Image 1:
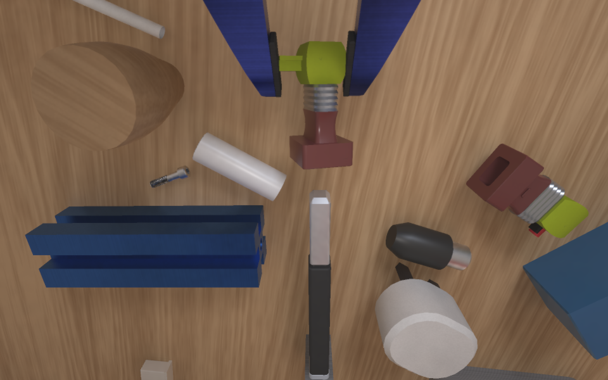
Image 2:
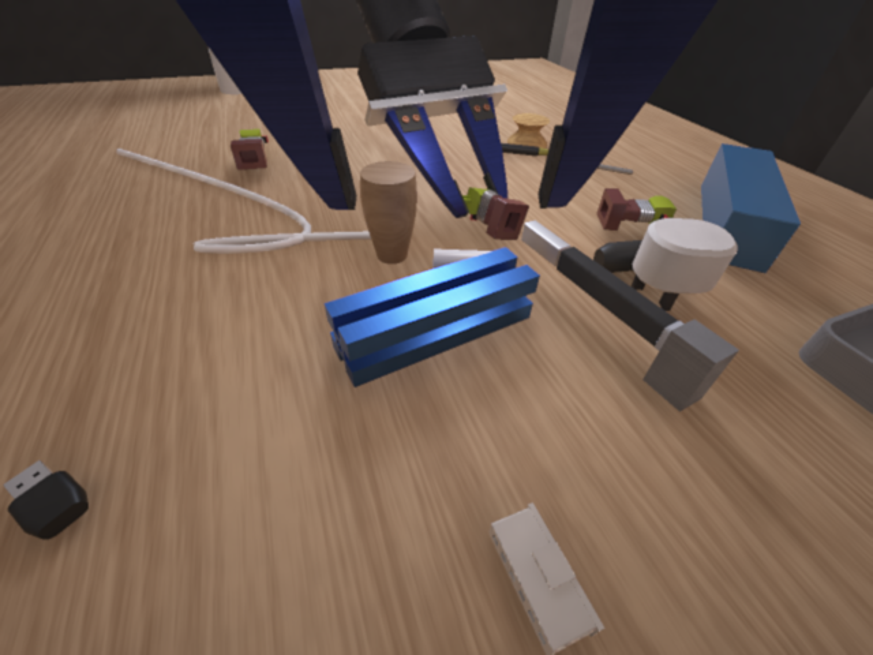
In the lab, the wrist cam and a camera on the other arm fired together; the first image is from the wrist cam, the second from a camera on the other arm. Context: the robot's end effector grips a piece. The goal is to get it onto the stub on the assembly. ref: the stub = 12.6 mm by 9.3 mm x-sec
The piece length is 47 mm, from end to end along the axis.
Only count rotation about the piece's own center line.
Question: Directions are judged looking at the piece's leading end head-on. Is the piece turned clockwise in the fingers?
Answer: yes

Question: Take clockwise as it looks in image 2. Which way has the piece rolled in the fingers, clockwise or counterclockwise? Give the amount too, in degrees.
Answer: clockwise, 16.8°

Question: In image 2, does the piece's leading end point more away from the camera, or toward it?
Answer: toward
